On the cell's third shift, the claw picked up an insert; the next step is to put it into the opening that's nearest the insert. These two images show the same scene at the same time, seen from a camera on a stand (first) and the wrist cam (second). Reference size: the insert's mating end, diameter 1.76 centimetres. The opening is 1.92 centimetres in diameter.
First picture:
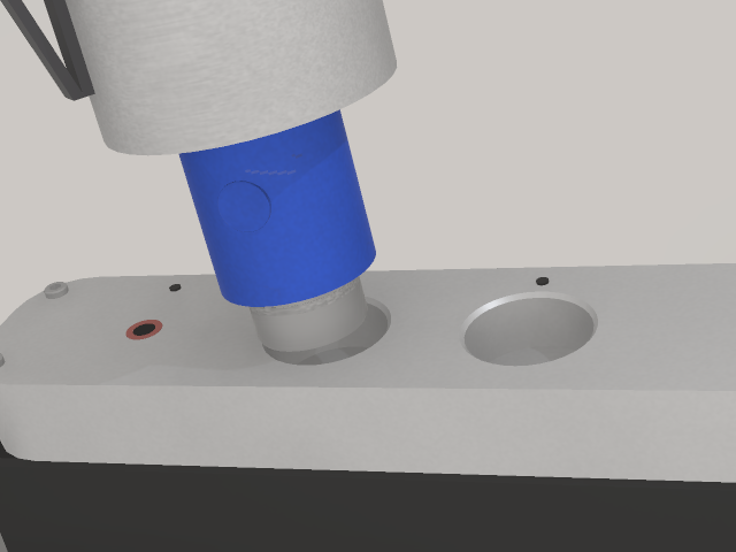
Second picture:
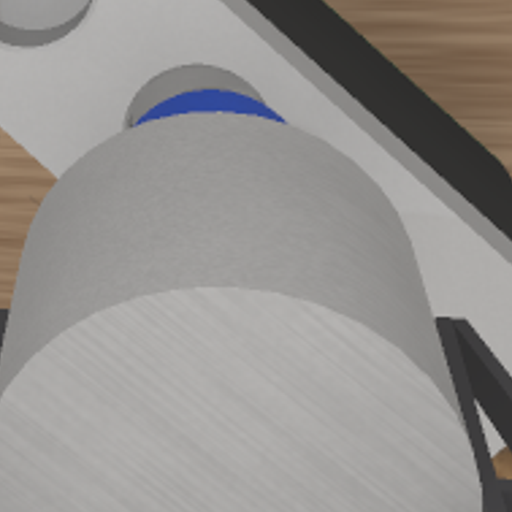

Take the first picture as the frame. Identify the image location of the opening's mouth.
(326, 328)
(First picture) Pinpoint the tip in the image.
(313, 325)
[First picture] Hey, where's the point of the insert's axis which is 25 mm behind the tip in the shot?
(272, 176)
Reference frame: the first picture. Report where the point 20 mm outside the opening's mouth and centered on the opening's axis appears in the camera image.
(300, 214)
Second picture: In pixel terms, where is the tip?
(210, 144)
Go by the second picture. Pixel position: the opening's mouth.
(198, 136)
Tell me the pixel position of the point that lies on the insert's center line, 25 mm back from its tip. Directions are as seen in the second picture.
(214, 237)
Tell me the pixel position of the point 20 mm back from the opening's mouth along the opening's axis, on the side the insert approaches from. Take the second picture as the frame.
(198, 192)
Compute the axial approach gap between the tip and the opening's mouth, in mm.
1
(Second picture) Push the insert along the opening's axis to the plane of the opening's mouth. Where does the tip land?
(210, 141)
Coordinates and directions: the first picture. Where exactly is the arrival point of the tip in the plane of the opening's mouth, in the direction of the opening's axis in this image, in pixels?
(315, 330)
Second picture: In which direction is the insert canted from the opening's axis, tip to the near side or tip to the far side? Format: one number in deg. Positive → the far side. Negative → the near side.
-6.1
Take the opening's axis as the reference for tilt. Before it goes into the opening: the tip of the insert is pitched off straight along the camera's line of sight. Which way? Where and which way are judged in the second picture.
Toward the lens
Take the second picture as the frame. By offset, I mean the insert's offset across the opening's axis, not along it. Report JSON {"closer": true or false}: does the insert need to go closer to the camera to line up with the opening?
{"closer": true}
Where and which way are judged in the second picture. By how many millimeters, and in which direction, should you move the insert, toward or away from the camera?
1 mm toward the camera
